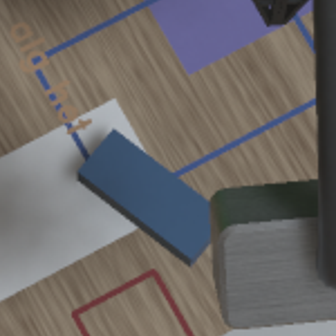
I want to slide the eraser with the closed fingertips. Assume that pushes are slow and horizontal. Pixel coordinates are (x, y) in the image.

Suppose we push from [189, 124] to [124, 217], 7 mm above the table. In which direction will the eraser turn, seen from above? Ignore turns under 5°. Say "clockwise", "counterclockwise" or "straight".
counterclockwise
